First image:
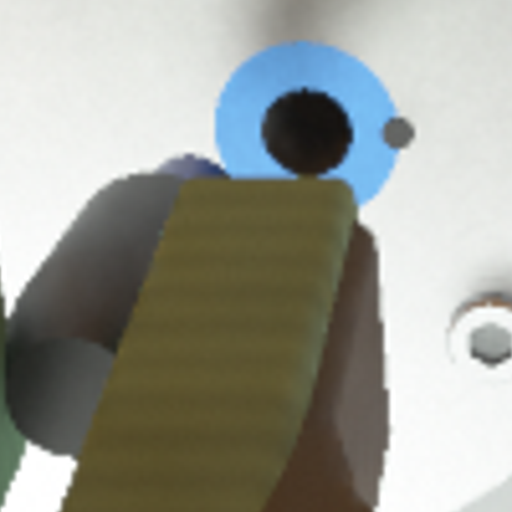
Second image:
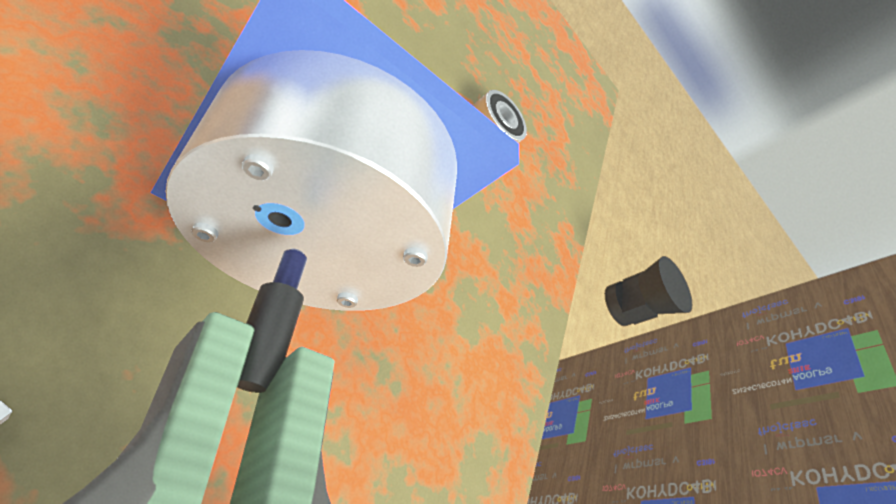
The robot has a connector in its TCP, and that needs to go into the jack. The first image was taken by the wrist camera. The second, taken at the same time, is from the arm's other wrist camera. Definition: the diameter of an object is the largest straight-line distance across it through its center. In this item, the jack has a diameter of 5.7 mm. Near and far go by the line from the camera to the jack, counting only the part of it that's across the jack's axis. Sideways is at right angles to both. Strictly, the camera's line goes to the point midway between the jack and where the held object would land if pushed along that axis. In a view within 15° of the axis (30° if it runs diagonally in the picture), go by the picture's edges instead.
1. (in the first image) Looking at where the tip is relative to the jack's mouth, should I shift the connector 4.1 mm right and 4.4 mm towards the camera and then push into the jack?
Yes. It's already straight, so go ahead.
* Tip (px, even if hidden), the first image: (194, 194)
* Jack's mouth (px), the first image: (307, 132)
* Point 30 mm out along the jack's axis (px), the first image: (223, 298)
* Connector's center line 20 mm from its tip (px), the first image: (124, 311)
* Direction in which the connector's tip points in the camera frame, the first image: [0.00, -0.37, 0.93]
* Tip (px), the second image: (296, 253)
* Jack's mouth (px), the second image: (280, 219)
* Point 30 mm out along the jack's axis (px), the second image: (235, 334)
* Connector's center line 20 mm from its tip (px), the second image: (268, 331)
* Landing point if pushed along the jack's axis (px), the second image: (305, 228)
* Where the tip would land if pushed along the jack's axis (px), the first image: (216, 158)
